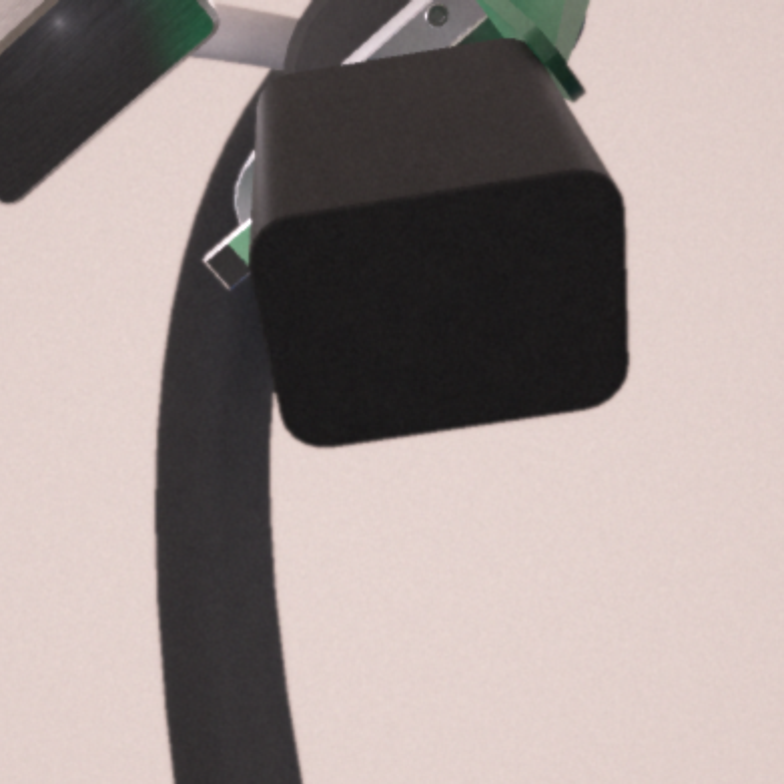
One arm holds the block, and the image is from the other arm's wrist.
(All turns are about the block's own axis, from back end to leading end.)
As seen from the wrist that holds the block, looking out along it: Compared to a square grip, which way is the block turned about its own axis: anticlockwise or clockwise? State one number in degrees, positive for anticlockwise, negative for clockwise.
31
